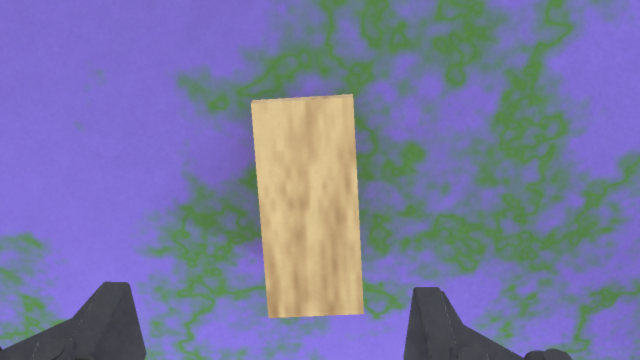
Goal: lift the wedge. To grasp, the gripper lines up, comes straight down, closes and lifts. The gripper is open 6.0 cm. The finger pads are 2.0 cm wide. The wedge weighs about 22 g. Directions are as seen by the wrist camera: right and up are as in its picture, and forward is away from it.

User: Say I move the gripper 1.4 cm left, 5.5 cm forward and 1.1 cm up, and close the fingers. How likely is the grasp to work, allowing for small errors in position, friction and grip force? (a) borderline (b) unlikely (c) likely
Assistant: b

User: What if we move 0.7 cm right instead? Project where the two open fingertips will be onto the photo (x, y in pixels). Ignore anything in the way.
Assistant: [172, 319] and [440, 323]

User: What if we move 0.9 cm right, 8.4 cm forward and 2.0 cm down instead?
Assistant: [240, 309] and [391, 311]

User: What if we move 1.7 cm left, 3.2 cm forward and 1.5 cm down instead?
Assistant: [120, 341] and [328, 344]
